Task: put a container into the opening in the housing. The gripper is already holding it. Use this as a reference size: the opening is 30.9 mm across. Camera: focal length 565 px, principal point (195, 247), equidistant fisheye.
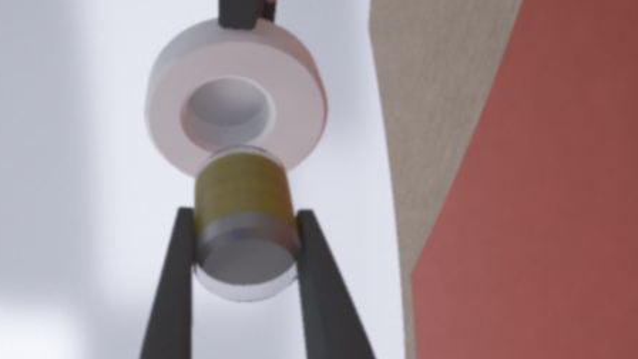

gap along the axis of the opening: 45.3 mm

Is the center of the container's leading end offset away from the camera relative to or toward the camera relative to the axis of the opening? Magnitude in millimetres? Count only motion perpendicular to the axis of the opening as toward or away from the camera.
8.8 mm toward

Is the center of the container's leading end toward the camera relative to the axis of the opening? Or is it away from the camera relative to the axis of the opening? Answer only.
toward
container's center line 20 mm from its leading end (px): (244, 226)
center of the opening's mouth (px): (228, 117)
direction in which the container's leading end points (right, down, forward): [0.00, -0.72, 0.69]
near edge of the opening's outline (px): (224, 80)

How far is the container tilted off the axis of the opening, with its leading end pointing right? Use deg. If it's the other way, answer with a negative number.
-0.4
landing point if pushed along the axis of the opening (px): (233, 96)
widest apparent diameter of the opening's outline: 85 px
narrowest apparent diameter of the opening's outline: 70 px

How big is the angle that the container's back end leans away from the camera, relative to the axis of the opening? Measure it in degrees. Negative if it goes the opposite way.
-1.3
